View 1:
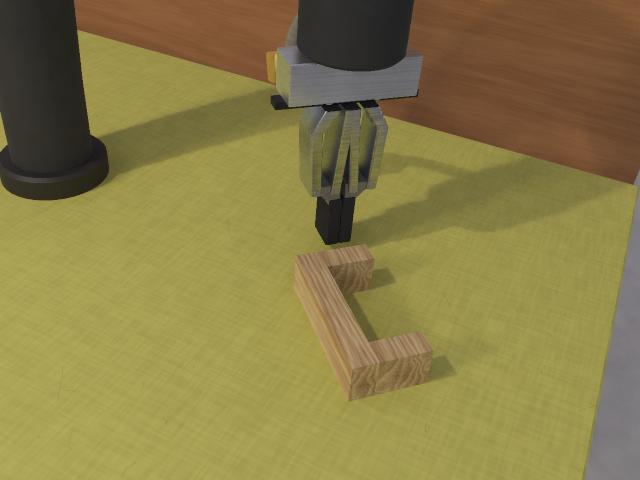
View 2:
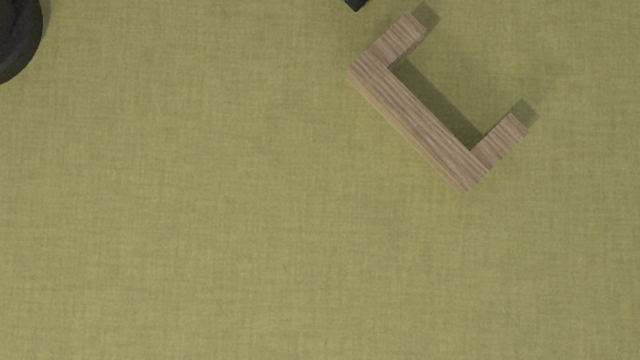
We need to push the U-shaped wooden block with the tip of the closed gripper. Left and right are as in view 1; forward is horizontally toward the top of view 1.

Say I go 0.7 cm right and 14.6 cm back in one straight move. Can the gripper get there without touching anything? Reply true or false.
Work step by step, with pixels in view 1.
Path of the gripper's tip: (332, 233) to (347, 376)
Height above the table: 1.3 cm to 1.3 cm
After 2.8 cm, a finger hits the U-shaped wooden block at (329, 268).
Answer: false
